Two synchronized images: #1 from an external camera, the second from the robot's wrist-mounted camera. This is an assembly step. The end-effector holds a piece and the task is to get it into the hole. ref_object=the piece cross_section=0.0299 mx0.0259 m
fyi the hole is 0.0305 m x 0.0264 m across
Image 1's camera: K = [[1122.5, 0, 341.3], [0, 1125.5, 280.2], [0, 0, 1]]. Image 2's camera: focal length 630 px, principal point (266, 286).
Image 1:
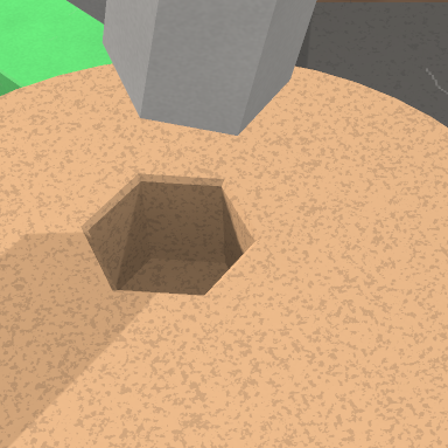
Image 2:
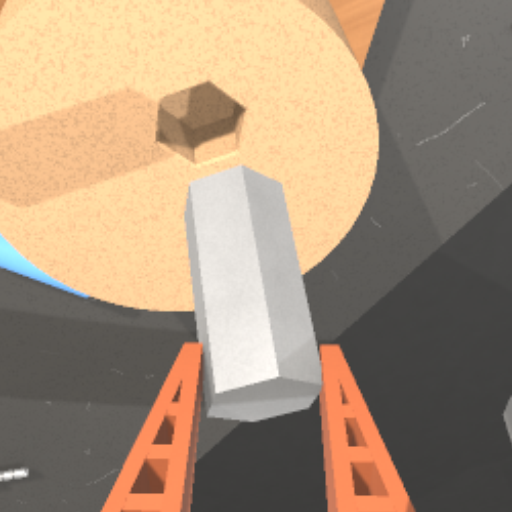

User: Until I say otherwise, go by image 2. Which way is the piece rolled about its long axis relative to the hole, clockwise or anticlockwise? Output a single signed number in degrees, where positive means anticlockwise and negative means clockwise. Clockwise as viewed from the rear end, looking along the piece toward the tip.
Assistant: 2
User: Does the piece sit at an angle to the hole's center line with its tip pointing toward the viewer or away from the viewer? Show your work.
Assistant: If it were straight, the piece would be seen about 38° from end-on
It's seen about 53° from end-on
Its rear end leans 53 - 38 = 15° away from the viewer, so its tip points toward the viewer
Final answer: Toward
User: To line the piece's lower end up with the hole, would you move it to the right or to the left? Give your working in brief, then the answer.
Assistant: Tip at (232, 199), hole at (201, 127)
Gap along the axis ≈ 37.1 mm
Pushed straight in, it lands at (224, 129)
Its miss has a component of 22.1 px to the right
Scale that way ≈ 3.09 px/mm
Offset = 22.1 / 3.09 = 7.2 mm
Final answer: Left
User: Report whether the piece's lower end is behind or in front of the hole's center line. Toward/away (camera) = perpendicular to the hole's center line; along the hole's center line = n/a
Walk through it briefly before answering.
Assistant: Image 2: tip at (232, 199), hole at (201, 127)
Image 1: tip at (197, 61), hole at (171, 232)
Let g be the gap along the axis, d the offset away from image 2's camera, and s the offset to the right in image 2
s ≈ 7.1 mm
In image 2 it looks 20.4 mm out along the axis: 0.52 g + 0.85 d - 0.03 s = 20.4
In image 1 it looks 26.4 mm out along the axis: 0.67 g - 0.64 d + 0.38 s = 26.4
Solving: g = 36.9 mm, d = 1.6 mm
Final answer: Behind
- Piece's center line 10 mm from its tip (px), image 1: (207, 18)
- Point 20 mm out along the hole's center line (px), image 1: (162, 153)
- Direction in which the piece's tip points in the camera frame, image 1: [-0.25, 0.47, 0.85]
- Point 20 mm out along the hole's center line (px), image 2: (204, 162)
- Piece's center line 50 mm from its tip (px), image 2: (258, 361)
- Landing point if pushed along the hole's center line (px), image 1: (208, 219)
